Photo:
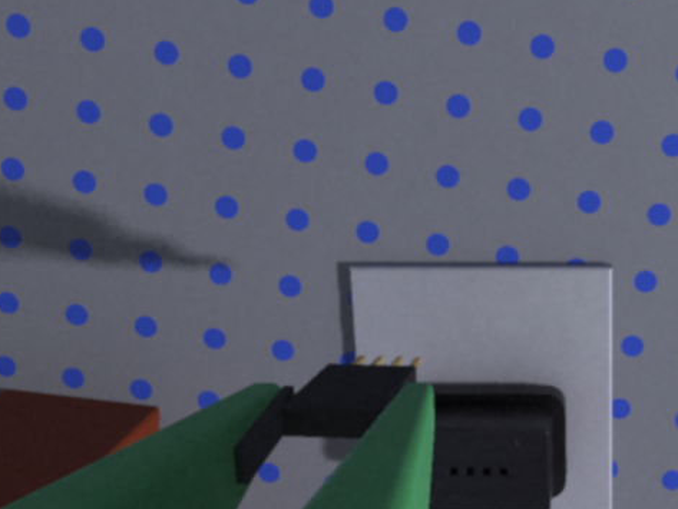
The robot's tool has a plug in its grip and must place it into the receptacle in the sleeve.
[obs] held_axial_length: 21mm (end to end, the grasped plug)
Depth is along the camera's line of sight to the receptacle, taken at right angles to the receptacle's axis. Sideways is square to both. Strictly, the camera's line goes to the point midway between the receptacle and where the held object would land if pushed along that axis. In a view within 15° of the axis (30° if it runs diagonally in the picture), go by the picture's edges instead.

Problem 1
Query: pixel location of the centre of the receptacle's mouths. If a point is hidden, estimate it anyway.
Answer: (477, 472)
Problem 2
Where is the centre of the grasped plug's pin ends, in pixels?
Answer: (390, 359)
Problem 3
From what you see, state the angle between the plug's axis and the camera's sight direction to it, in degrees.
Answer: 26
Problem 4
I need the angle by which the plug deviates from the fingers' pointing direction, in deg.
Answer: 6
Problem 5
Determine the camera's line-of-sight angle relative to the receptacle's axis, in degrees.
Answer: 30
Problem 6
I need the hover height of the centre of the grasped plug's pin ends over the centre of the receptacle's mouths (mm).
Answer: 13.2
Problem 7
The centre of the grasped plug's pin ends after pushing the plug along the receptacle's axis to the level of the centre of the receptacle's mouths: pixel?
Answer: (410, 323)
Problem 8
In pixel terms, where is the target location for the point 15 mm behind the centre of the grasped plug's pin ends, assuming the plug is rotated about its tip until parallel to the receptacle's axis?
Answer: (361, 409)
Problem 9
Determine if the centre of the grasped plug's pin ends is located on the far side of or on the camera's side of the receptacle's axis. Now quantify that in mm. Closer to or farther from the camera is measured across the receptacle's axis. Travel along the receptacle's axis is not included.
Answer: 18.9 mm to the camera's side
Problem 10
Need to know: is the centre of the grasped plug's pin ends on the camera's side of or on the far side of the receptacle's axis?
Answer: camera's side
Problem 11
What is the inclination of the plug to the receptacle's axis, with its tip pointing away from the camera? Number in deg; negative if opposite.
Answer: 2
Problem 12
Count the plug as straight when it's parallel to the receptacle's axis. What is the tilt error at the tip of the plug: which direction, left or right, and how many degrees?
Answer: Right, 5°
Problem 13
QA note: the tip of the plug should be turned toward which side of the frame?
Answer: Left
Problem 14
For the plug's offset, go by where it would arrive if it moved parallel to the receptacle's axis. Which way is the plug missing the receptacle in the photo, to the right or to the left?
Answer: It's missing it to the left.
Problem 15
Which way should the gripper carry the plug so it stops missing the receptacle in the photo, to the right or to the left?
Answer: It should carry it to the right.
